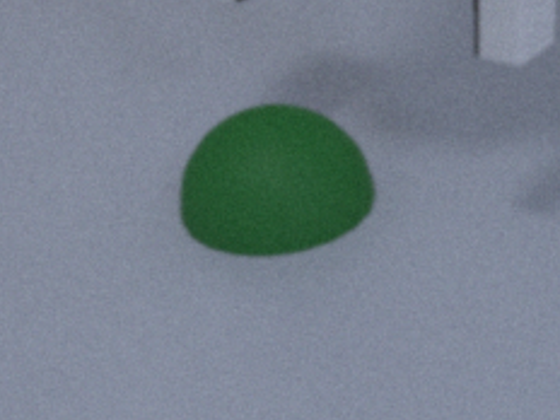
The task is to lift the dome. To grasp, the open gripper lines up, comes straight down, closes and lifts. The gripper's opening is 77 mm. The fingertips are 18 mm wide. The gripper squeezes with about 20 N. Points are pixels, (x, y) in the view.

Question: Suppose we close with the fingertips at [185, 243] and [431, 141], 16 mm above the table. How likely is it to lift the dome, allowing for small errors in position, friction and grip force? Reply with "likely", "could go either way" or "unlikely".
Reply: unlikely
